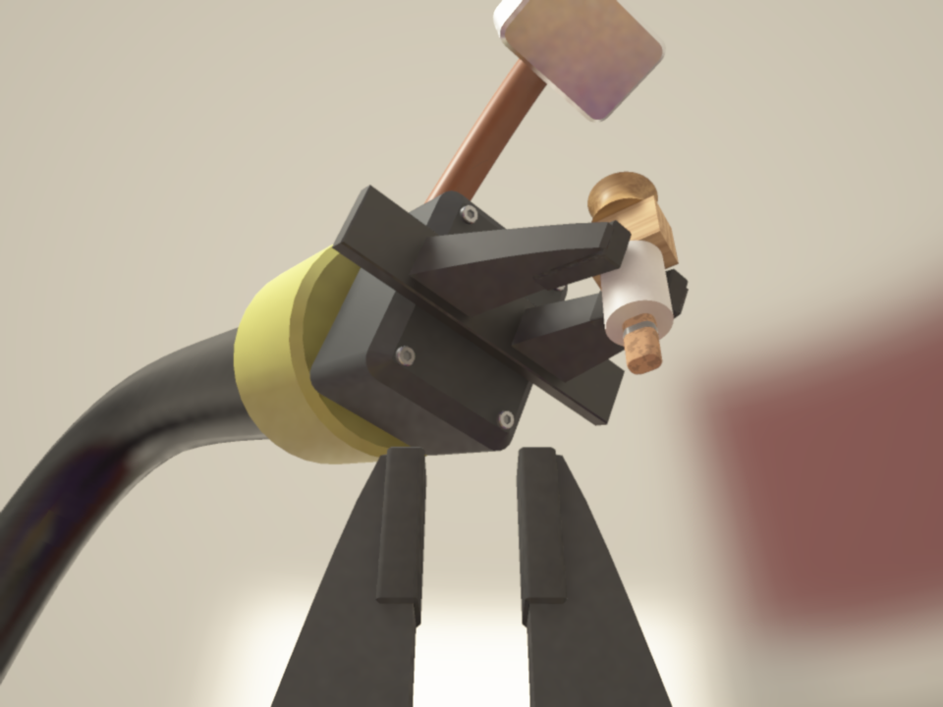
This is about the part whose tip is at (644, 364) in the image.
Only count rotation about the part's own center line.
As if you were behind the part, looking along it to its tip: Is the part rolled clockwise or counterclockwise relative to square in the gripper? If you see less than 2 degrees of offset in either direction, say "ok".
Counterclockwise
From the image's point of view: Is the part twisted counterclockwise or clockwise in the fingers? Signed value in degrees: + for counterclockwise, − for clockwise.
-17
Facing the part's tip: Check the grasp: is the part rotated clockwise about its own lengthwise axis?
Yes
